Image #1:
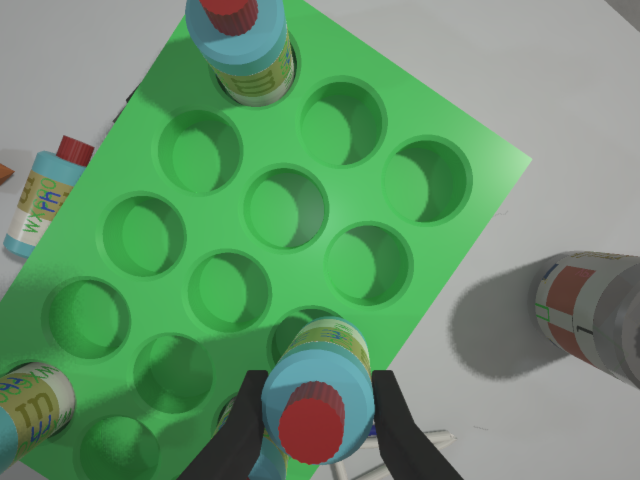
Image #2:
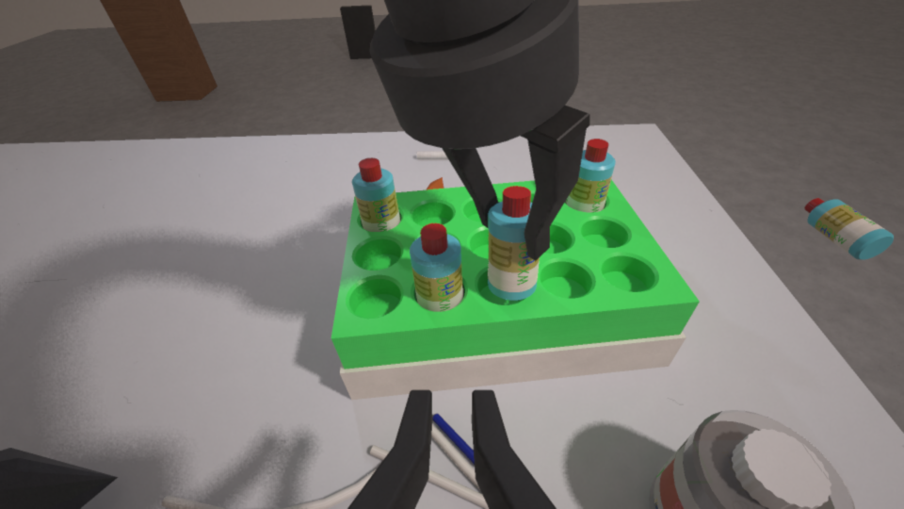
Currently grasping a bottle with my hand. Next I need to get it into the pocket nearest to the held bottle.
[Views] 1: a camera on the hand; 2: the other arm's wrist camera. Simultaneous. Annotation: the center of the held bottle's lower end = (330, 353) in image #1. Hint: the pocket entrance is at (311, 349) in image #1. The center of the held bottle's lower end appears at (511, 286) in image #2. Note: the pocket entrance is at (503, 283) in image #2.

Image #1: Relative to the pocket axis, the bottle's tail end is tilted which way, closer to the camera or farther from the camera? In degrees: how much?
Closer, 4 deg
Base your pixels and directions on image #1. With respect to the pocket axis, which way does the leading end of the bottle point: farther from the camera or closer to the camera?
Farther
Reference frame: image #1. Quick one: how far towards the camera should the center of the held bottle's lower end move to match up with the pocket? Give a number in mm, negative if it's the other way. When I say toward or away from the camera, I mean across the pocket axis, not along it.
0
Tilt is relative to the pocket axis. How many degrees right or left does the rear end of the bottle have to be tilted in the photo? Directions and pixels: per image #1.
6° right.
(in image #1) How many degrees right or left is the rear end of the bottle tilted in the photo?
6° left.
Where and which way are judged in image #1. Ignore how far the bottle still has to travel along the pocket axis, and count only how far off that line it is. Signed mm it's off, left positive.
-8 mm
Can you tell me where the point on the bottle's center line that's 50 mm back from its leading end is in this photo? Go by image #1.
(318, 400)
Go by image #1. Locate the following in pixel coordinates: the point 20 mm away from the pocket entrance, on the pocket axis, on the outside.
(310, 367)
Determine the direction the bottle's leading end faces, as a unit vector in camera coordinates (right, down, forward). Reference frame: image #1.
[0.10, 0.03, 0.99]
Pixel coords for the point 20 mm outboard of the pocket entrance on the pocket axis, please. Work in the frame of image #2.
(504, 262)
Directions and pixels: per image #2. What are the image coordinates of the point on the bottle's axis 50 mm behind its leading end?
(515, 221)
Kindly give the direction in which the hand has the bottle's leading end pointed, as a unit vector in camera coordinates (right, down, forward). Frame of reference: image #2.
[0.05, 0.81, 0.59]
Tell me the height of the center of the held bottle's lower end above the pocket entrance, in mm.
4 mm
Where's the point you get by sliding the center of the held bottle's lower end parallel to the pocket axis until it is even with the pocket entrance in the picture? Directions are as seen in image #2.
(511, 289)
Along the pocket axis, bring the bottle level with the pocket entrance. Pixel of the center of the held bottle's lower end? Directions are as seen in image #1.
(330, 350)
